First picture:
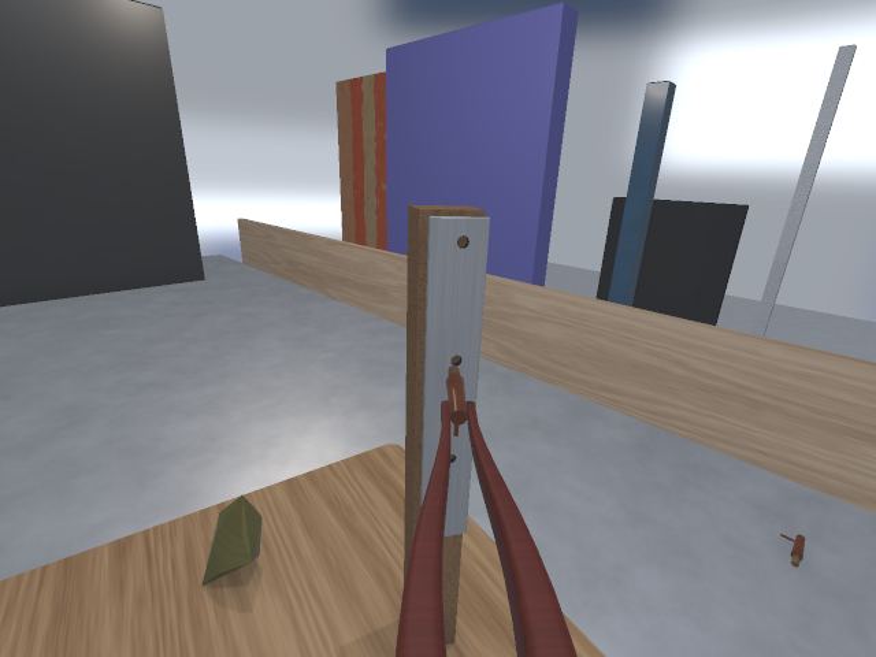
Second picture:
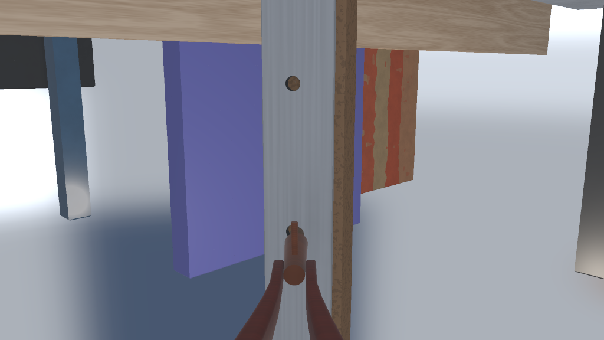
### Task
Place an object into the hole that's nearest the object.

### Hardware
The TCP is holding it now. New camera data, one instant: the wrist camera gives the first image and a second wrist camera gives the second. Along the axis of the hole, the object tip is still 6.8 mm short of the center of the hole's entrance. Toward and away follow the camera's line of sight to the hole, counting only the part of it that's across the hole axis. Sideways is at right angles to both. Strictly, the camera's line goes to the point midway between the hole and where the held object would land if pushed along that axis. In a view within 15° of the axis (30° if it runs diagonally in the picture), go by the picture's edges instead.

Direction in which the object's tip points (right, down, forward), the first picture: [-0.01, -0.35, 0.94]
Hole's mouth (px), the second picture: (293, 231)
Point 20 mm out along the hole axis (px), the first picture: (469, 378)
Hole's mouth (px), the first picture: (456, 360)
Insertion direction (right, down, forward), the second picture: [0.26, -0.19, 0.95]
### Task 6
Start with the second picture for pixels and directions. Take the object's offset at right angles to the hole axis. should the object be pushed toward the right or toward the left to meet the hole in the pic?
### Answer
toward the left
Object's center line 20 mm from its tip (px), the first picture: (455, 390)
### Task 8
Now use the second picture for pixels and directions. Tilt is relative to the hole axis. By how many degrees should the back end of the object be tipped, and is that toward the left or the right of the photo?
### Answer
14°, toward the left.
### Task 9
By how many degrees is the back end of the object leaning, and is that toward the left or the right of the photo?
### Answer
14°, toward the right.
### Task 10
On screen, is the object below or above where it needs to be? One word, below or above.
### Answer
above
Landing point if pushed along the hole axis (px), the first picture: (449, 364)
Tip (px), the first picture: (453, 370)
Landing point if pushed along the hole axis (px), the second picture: (301, 228)
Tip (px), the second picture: (296, 233)
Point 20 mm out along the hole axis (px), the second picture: (278, 248)
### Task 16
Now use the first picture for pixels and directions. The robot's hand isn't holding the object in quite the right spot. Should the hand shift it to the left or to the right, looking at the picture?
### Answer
It should shift it to the right.
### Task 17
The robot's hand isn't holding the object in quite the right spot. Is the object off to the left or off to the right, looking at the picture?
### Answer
It's off to the left.
